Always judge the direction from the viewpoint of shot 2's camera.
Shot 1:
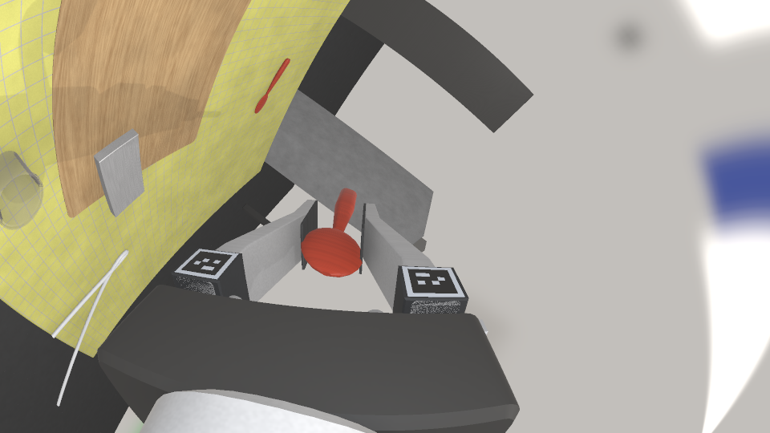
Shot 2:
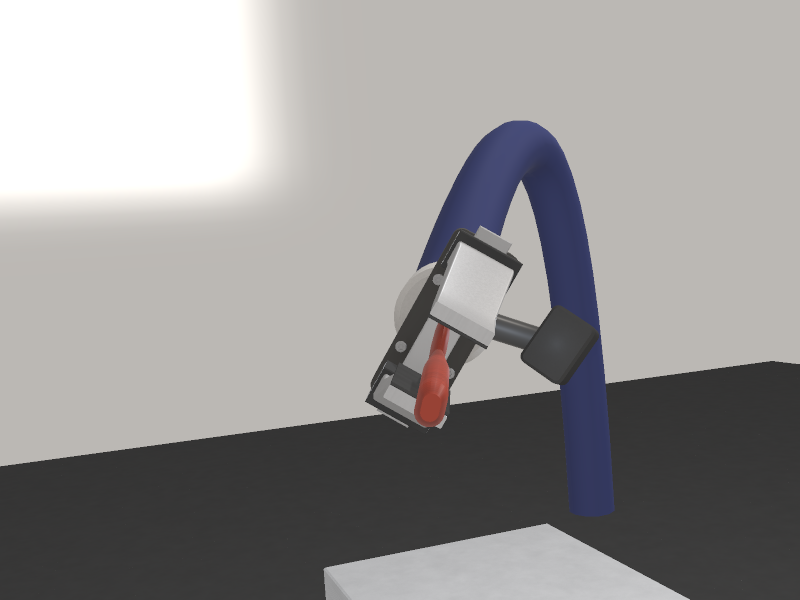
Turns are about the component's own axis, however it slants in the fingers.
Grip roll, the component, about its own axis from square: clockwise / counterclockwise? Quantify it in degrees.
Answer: counterclockwise, 16°
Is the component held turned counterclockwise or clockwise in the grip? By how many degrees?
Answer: counterclockwise, 16°
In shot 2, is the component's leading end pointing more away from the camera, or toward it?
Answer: toward
